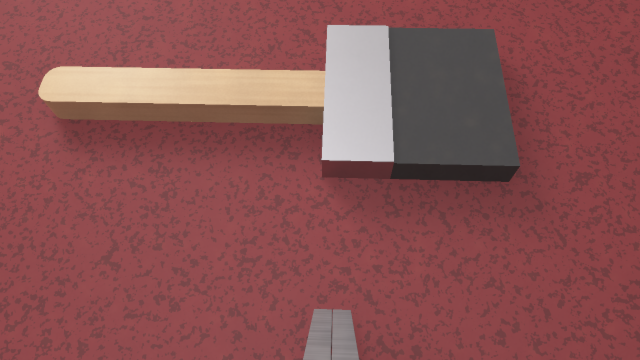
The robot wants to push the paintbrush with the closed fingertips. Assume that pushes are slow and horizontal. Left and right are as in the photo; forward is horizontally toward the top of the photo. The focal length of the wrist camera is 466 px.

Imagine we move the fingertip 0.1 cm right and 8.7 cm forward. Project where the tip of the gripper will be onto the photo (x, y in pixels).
(332, 102)

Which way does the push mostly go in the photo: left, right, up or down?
up

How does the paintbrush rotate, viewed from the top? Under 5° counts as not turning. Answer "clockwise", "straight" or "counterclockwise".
straight

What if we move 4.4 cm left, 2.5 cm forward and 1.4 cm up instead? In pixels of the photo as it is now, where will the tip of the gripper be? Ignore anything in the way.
(190, 237)

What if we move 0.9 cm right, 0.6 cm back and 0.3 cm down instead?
(362, 348)

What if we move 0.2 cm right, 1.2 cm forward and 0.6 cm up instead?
(336, 283)
